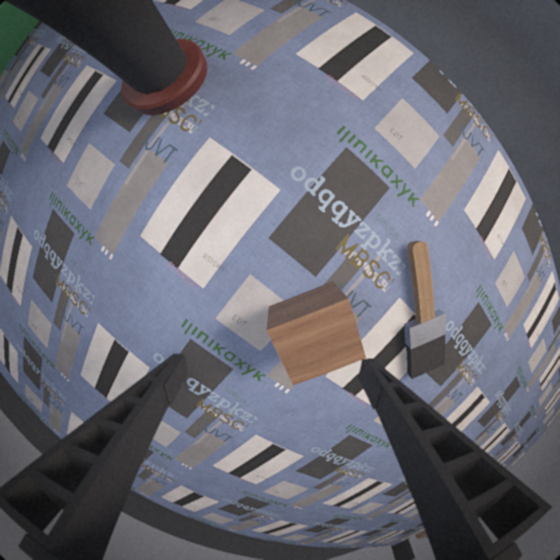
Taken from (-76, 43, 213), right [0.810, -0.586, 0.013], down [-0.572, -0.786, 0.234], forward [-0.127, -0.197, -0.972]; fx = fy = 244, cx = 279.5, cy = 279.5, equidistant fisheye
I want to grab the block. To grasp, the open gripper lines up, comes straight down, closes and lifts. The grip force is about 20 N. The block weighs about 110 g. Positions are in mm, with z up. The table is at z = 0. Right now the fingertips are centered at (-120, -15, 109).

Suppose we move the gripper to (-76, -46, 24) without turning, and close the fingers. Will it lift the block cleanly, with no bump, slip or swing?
No
